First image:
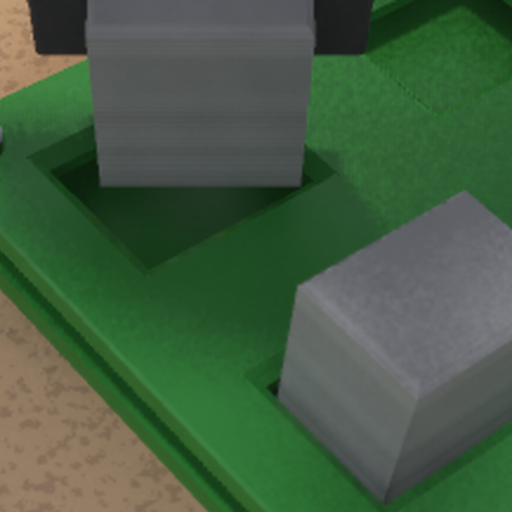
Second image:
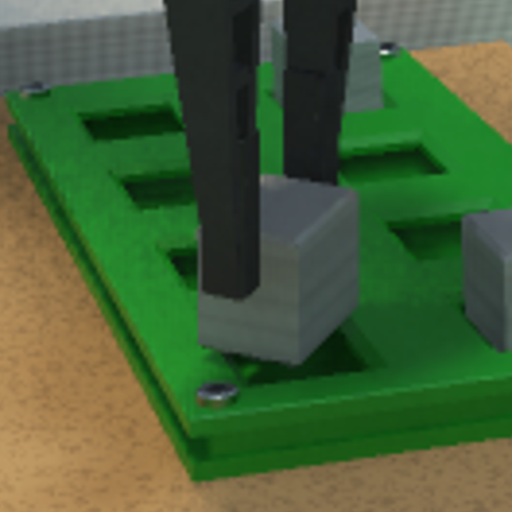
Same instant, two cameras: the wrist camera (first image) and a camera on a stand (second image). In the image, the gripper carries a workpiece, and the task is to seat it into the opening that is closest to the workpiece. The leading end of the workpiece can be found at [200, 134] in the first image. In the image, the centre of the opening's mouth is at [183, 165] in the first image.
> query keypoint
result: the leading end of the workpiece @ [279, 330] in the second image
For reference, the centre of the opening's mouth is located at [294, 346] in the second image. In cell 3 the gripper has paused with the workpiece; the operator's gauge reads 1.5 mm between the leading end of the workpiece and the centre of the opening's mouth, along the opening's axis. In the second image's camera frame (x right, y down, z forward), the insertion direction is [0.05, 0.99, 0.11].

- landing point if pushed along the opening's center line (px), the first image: [199, 145]
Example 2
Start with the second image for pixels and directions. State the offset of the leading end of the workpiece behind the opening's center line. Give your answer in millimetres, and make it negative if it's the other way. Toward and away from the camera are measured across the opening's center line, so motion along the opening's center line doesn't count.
3.3
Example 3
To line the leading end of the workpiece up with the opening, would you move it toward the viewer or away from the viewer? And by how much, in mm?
toward, 3.3 mm
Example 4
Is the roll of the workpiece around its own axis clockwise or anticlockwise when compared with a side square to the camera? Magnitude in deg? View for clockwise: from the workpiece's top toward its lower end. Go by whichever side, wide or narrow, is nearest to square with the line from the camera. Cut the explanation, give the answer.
clockwise, 25 degrees
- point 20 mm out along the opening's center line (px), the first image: [193, 2]
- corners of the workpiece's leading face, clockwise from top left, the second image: [205, 348], [264, 295], [351, 312], [295, 367]
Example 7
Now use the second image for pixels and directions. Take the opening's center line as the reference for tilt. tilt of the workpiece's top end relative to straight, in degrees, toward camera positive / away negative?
+5°
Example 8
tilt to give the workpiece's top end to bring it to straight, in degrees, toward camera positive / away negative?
-5°
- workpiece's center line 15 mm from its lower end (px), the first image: [200, 21]
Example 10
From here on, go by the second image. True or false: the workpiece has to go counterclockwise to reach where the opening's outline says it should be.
True.
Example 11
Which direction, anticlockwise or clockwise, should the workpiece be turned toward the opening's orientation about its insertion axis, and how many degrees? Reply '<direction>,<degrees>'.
anticlockwise,39
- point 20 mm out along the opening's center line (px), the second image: [288, 222]
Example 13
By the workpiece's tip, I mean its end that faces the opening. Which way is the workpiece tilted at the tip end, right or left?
Left
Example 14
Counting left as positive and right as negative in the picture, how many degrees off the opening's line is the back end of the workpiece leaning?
-2°
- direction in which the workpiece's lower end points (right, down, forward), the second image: [0.00, 0.98, 0.21]
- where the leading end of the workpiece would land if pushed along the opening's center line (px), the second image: [279, 339]
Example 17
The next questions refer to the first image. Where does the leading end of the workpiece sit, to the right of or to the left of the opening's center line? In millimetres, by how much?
right, 1.8 mm
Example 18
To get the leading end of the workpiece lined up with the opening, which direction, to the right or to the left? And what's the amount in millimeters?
left, 1.8 mm
